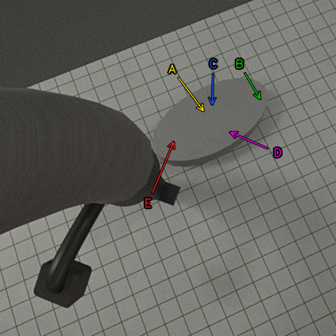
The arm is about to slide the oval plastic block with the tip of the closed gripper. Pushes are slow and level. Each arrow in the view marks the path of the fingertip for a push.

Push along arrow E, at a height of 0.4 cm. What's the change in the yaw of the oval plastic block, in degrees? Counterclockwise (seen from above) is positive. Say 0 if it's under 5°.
-10
